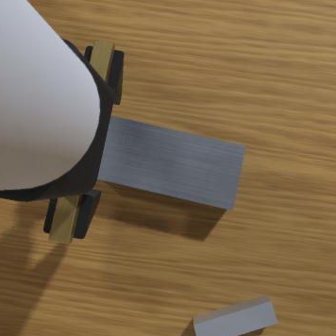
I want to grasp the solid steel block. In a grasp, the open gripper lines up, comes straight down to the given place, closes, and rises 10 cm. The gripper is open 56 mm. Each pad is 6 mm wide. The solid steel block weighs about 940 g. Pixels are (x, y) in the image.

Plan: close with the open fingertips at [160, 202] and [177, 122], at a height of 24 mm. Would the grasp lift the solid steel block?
Yes
